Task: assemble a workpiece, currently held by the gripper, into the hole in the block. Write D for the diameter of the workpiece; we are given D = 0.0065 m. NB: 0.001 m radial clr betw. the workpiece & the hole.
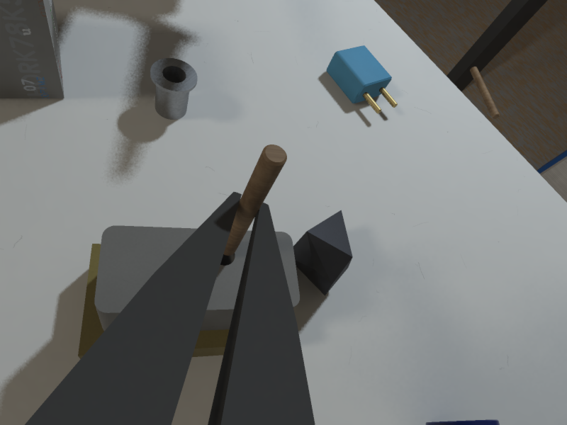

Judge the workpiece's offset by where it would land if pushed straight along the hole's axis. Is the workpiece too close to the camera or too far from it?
Too far
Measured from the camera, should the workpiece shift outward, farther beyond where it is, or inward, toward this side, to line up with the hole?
Inward
